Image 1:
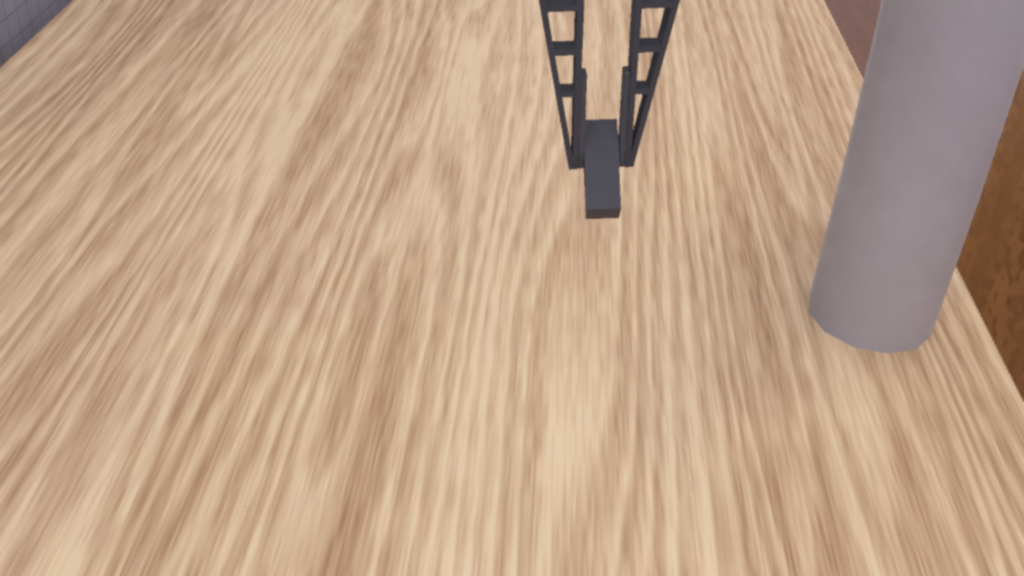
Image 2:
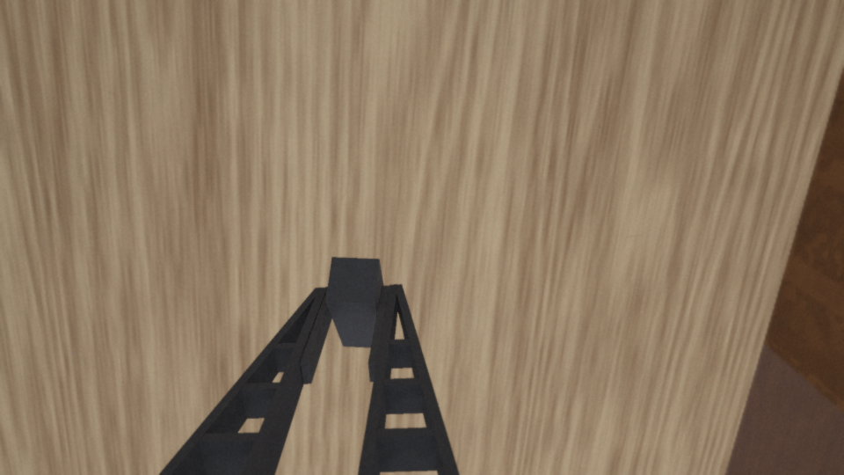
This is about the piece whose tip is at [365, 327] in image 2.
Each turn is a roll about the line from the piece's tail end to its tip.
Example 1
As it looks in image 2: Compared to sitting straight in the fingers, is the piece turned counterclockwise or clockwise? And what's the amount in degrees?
4° clockwise
